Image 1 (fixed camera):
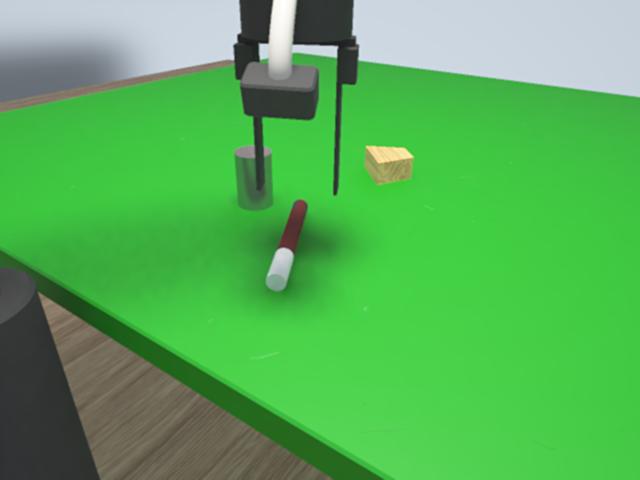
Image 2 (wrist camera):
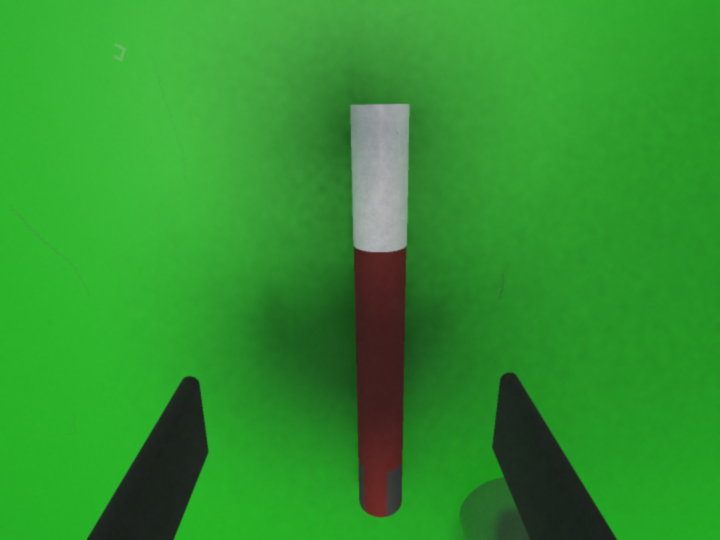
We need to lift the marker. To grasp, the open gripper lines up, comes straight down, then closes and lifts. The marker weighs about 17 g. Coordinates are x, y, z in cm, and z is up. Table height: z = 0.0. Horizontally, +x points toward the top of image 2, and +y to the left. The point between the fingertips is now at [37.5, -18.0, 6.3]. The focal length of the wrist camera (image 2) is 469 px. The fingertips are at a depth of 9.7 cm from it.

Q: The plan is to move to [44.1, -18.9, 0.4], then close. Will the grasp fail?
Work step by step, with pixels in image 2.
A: Open fingertips: [272, 80] and [487, 81]
Their height above the table: 0.4 cm
Way in: clear.
The fingers overlap it by 1.2 cm from their tips.
Width at the pads: 1.5 cm
Once gripped, the pads press on it head-on.
Weight: about 17 g
Center of mass: [380, 331], 6.9 cm horizontally from the middle of where it's gripped
The pads can hold that.
Answer: No.

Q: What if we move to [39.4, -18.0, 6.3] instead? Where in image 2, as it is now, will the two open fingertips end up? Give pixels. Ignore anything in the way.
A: [194, 331] and [504, 328]

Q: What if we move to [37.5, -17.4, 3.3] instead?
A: [214, 344] and [438, 341]

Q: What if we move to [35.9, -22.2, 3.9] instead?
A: [396, 406] and [618, 404]

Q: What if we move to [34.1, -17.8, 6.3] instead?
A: [215, 537] and [474, 533]

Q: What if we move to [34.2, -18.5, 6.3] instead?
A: [241, 534] and [500, 529]

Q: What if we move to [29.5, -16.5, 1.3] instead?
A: [228, 511] and [393, 508]
